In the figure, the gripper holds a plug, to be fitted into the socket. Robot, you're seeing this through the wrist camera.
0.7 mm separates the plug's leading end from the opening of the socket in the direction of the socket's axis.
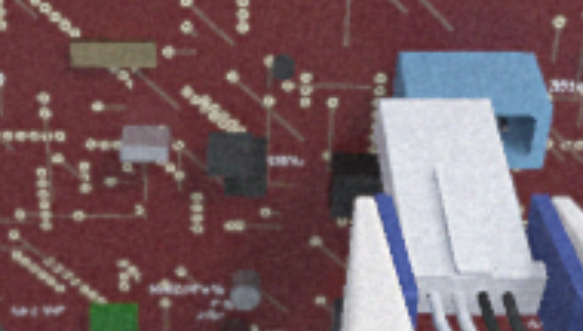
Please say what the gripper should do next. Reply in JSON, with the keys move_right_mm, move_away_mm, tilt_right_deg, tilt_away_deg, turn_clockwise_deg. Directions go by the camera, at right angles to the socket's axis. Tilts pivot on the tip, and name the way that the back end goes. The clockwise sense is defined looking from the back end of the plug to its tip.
{"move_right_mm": 4.4, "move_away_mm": 4.7, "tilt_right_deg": 0, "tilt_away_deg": -9, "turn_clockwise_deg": -1}

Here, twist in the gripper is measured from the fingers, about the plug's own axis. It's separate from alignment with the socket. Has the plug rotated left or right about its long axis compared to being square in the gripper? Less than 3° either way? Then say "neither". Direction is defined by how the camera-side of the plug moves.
neither

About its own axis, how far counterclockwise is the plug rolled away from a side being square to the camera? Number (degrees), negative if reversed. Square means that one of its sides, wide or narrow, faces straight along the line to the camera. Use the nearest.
-17
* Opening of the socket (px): (475, 135)
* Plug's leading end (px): (431, 114)
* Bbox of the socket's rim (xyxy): [414, 113, 537, 156]
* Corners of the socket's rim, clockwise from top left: (418, 113), (537, 115), (530, 156), (414, 155)
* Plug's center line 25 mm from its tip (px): (464, 268)
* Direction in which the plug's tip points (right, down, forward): [0.01, -0.70, 0.72]
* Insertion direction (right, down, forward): [0.06, -0.58, 0.81]
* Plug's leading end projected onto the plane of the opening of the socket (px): (430, 111)
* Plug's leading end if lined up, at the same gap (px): (475, 138)
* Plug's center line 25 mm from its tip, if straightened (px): (456, 240)
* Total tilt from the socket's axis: 9°
